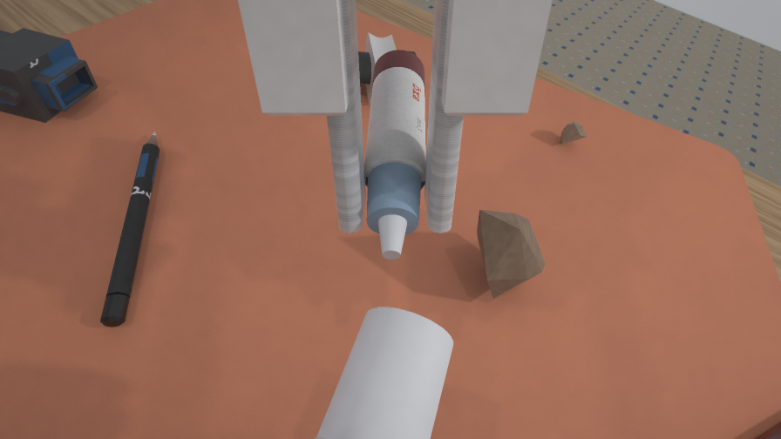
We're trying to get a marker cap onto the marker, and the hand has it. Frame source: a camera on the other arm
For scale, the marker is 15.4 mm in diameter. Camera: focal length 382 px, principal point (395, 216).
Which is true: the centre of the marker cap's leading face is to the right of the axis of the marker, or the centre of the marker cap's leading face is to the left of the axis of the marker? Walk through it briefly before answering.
Leading end at (409, 329), marker at (391, 255)
Gap along the axis ≈ 18.5 mm
Pushed straight on, it lands at (409, 256)
Its miss has a component of 18.6 px right
Scale that way ≈ 3.97 px/mm
Offset = 18.6 / 3.97 = 4.7 mm
Final answer: Right
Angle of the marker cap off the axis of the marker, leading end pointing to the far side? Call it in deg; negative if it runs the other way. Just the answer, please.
+2
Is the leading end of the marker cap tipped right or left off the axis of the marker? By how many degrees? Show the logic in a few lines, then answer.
Leading end at (409, 329)
20 mm back along its center line: (378, 424)
If it were straight, that would be at (407, 430)
The difference has a component of 29.7 px left
At about 5.12 px/mm, that's 29.7 / 5.12 = 5.8 mm
Its tail end leans asin(5.8 / 20) = 17° that way, so its leading end points right
Final answer: 17 deg right
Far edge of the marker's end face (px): (391, 259)
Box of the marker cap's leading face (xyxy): [366, 306, 453, 349]
